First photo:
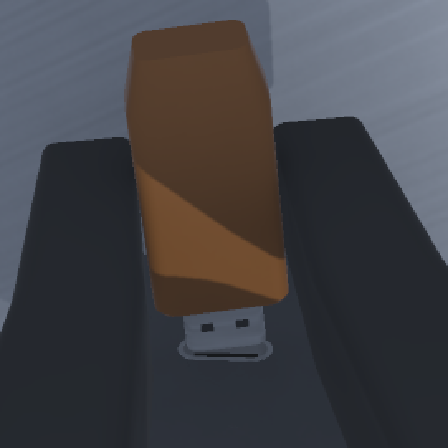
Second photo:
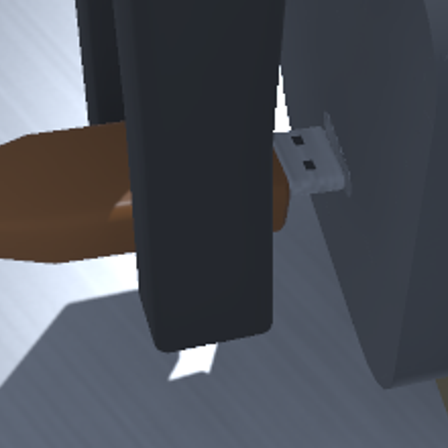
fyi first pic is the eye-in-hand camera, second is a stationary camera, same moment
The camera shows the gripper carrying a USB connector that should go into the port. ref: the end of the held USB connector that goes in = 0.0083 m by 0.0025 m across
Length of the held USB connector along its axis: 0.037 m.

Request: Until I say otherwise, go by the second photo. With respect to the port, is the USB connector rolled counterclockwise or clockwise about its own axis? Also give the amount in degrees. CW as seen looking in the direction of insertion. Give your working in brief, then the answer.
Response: Across its leading end, its midline runs from [319, 130] to [346, 185]
Matched to the port, that would run from [321, 125] to [344, 189]
So it's rolled about 11° counterclockwise
=> Counterclockwise, 11 degrees

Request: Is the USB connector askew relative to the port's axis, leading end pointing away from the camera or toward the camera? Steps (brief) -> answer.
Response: If it were straight, the USB connector would be seen about 79° from end-on
It's seen about 71° from end-on
Its tail end leans 79 - 71 = 8° toward the camera, so its leading end points away from the camera
=> Away

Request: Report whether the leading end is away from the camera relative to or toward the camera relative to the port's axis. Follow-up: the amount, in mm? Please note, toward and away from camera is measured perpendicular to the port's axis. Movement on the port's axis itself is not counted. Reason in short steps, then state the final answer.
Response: The second photo: leading end at [332, 157], port at [337, 153]
The first photo: leading end at [226, 341], port at [225, 348]
Let g be the gap along the axis, d the offset away from the second photo's camera, and s the offset downward in the second photo
s ≈ 0.3 mm
In the second photo it looks 0.5 mm out along the axis: 0.98 g + 0.2 d = 0.5
In the first photo it looks 0.2 mm across the axis (right is positive): 0.63 d - 0.77 s = 0.2
Solving: g = 0.4 mm, d = 0.7 mm
=> Away, 0.7 mm

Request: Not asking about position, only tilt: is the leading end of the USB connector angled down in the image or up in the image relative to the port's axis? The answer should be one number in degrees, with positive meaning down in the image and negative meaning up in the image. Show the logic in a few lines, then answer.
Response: Leading end at [332, 157]
30 mm back along its center line: [50, 197]
If it were straight, that would be at [48, 215]
The difference has a component of 17.0 px up in the image
At about 9.88 px/mm, that's 17.0 / 9.88 = 1.7 mm
Its tail end leans asin(1.7 / 30) = 3° that way, so its leading end points down in the image
=> 3
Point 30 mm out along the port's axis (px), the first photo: [206, 88]
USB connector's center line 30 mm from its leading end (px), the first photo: [197, 103]
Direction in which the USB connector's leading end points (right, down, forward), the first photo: [0.13, 0.87, 0.47]
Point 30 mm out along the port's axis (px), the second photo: [52, 211]
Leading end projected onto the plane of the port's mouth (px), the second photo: [336, 156]
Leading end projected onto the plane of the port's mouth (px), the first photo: [226, 345]

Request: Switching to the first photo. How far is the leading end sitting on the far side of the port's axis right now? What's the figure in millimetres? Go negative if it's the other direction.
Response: 0.6

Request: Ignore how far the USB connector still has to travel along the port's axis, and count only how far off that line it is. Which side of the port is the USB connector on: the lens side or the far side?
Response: the far side

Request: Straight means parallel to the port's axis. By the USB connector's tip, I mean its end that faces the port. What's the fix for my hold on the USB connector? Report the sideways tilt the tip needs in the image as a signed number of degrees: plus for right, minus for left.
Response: -2°

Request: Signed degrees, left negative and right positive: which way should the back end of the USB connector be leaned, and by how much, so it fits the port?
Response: +2°
